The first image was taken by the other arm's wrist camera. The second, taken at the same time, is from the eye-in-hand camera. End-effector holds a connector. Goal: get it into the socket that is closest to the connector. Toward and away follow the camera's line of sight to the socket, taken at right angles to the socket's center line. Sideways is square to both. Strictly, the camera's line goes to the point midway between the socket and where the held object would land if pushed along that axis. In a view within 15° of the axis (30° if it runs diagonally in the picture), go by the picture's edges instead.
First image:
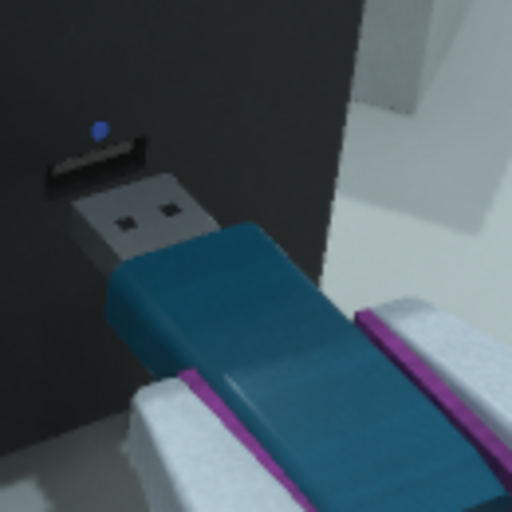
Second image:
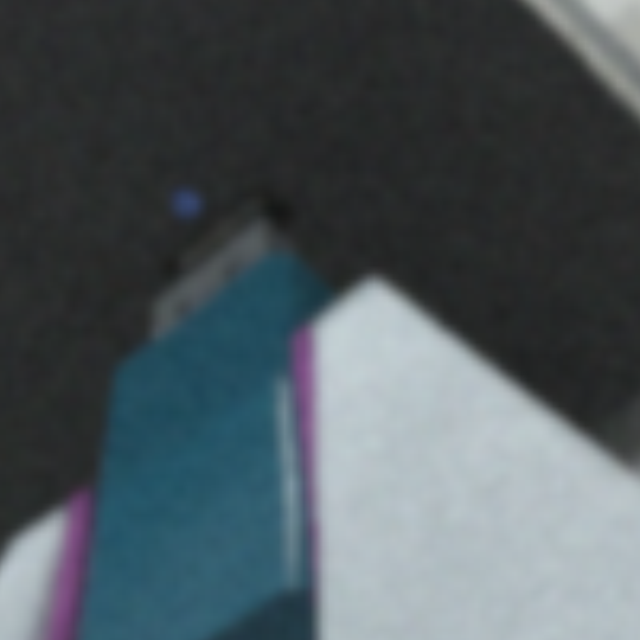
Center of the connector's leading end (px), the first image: (118, 202)
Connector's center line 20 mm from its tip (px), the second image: (227, 394)
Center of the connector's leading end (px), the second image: (226, 276)
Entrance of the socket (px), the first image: (96, 168)
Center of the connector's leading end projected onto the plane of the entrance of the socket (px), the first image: (91, 172)
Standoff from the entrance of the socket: 5.5 mm
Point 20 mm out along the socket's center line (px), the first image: (198, 280)
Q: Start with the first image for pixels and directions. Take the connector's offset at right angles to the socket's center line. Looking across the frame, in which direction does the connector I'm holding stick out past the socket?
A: To the left.
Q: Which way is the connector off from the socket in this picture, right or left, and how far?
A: Left, 0.7 mm
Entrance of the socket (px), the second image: (228, 242)
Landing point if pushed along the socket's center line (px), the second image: (226, 249)
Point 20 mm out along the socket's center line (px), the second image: (230, 351)
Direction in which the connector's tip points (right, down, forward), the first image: [-0.42, -0.54, 0.72]
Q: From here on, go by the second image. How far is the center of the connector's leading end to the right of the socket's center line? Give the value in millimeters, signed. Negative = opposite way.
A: -0.2
